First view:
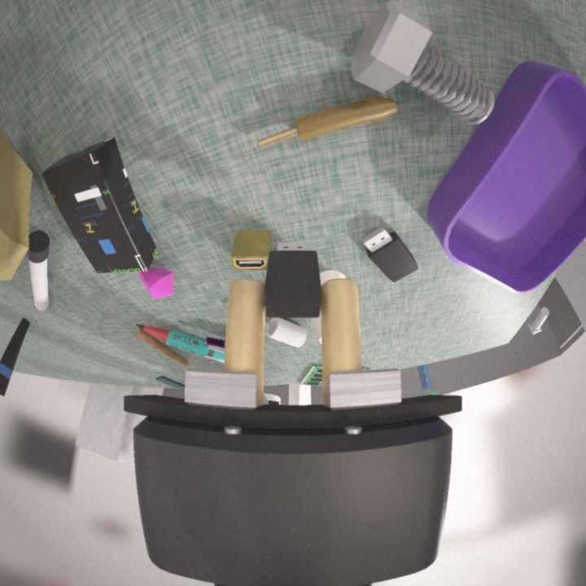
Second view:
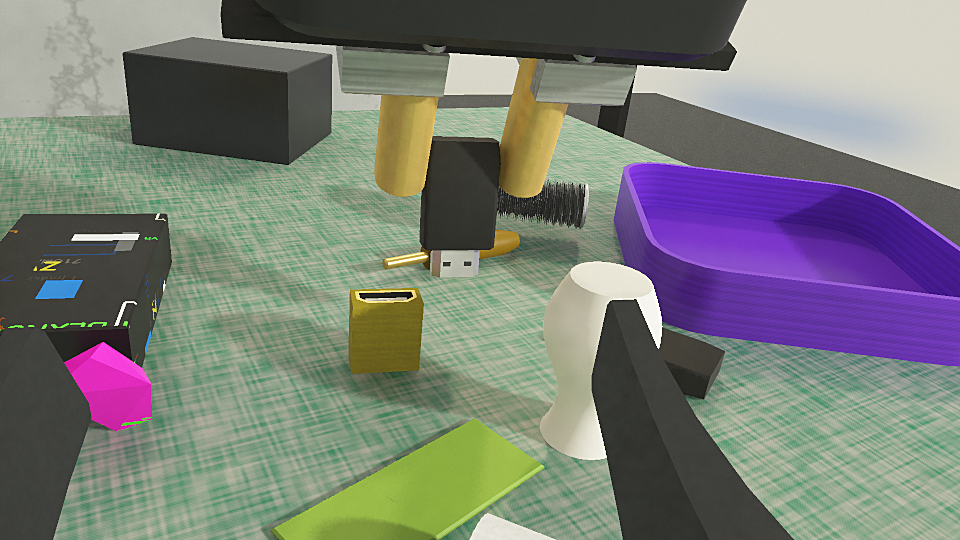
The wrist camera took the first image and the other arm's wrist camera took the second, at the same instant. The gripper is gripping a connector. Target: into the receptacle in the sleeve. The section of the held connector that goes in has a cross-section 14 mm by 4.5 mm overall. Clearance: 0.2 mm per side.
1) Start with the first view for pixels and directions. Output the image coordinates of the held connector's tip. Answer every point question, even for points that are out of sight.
(293, 246)

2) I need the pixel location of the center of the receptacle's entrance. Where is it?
(250, 263)

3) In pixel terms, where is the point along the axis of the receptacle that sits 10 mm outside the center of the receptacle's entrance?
(247, 278)

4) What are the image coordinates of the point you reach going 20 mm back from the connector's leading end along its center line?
(293, 273)

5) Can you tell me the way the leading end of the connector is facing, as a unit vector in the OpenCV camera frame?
[0.00, -0.70, 0.71]

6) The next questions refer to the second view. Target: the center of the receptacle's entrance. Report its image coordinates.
(386, 296)

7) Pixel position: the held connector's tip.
(454, 275)

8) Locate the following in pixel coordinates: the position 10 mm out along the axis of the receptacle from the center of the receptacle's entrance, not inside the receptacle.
(388, 263)

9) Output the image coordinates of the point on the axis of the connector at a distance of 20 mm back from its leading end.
(458, 209)

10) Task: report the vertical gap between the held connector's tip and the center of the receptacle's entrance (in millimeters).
0.4

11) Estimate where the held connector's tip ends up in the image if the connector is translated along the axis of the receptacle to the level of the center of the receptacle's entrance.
(454, 276)

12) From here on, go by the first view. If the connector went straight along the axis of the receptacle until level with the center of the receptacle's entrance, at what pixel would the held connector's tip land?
(293, 245)

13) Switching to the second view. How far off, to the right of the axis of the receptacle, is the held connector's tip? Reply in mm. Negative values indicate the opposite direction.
18.7

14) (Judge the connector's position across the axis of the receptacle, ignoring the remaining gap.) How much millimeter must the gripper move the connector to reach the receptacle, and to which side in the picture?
18.7 mm to the left

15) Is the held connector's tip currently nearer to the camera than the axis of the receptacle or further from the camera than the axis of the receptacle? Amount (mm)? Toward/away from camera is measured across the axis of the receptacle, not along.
15.6 mm further

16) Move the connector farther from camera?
No

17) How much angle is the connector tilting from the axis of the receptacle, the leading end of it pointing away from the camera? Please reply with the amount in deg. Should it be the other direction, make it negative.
-6

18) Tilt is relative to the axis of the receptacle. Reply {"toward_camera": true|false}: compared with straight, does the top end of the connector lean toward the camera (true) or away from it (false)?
{"toward_camera": false}

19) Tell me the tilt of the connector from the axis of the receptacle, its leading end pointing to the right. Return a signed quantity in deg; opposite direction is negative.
1

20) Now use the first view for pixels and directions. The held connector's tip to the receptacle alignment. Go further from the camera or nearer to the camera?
Further

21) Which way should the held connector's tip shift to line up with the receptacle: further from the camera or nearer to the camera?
Further
